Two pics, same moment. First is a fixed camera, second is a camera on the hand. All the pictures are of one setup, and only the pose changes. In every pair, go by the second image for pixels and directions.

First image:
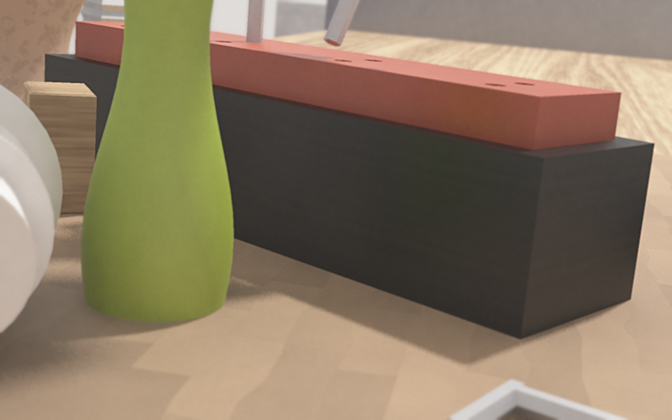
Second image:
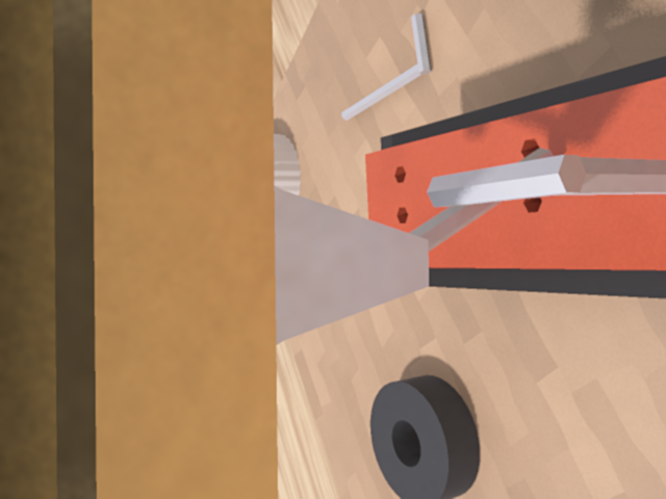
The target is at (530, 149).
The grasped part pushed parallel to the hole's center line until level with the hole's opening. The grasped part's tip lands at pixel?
(557, 157)

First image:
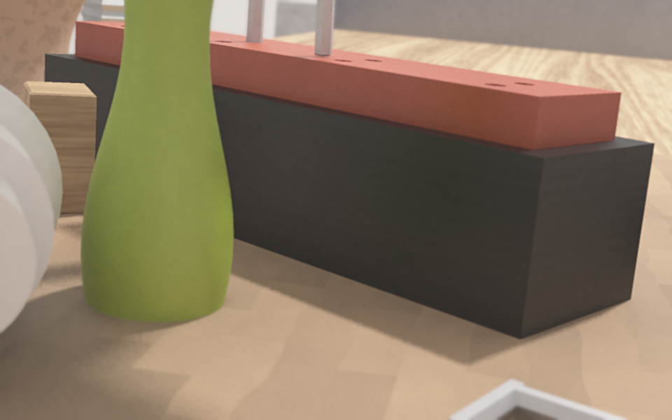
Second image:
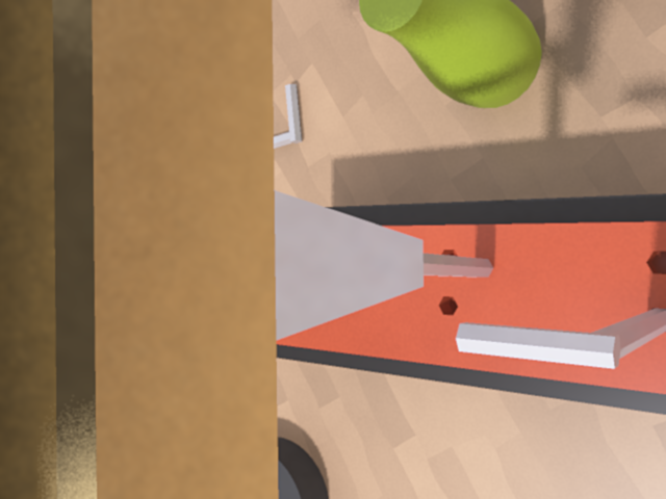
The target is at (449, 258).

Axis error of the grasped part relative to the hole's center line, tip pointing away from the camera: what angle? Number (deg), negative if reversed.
0

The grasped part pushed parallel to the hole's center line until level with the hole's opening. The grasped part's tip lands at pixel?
(484, 268)

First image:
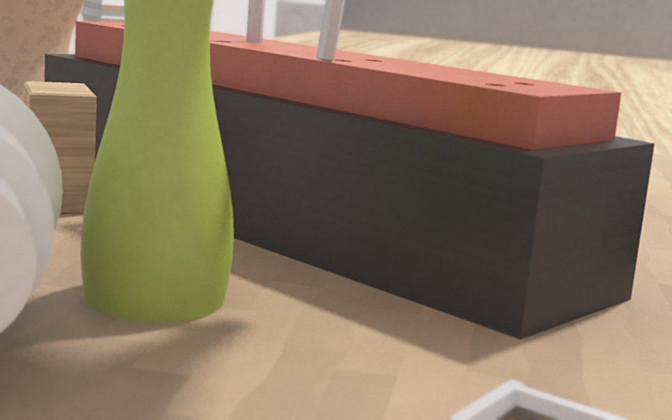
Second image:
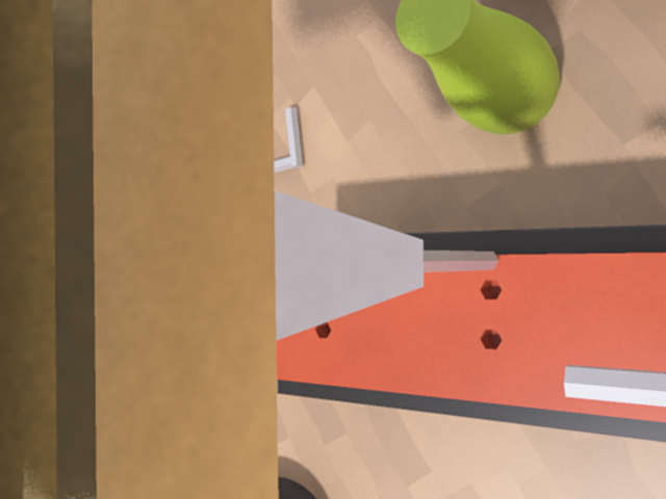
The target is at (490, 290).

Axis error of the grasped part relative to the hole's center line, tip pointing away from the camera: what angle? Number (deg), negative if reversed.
-6

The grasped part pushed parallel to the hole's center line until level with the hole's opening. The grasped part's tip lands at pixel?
(489, 260)
